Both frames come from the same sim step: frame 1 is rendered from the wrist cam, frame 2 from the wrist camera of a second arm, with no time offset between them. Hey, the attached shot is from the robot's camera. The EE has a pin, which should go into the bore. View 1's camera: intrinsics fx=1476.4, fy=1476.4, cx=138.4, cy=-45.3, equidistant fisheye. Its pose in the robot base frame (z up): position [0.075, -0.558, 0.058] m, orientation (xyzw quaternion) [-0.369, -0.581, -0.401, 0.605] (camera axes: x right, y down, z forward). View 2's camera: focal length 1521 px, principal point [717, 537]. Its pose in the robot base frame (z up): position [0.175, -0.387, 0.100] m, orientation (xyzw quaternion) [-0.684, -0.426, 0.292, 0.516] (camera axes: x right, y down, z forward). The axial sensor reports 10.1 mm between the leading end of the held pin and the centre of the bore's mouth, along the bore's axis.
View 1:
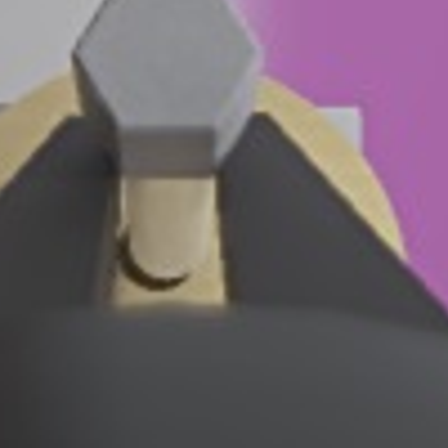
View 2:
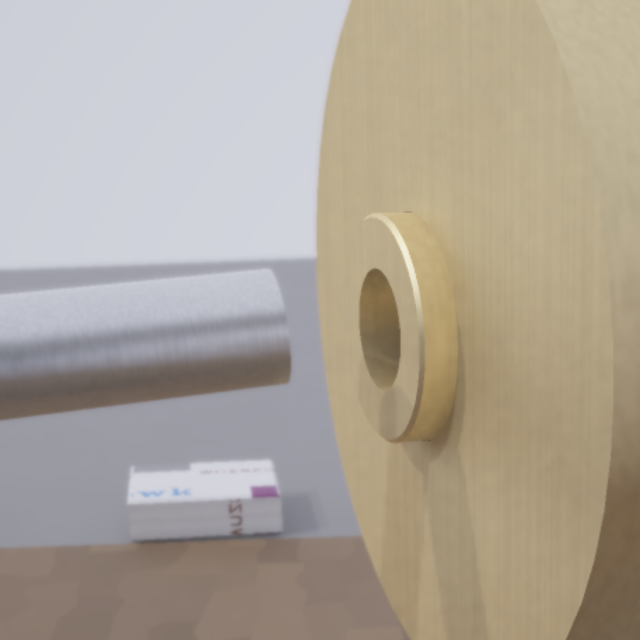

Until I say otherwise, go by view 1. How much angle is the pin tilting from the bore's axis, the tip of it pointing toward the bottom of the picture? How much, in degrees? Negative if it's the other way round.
+5

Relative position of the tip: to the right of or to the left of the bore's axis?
Right

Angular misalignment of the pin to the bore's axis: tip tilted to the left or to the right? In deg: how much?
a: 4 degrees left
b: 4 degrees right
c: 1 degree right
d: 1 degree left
b
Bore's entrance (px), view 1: [157, 250]
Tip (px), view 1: [168, 241]
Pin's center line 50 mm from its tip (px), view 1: [167, 126]
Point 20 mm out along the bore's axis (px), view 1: [167, 228]
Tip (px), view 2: [277, 326]
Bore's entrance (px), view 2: [379, 329]
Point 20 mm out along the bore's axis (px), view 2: [170, 341]
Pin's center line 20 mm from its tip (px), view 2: [52, 352]
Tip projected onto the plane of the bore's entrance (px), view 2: [379, 321]
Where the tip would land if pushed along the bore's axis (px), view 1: [163, 251]

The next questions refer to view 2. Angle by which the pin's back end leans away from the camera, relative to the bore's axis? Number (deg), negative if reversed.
+6

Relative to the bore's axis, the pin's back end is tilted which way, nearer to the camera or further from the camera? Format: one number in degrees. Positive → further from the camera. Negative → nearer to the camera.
+6
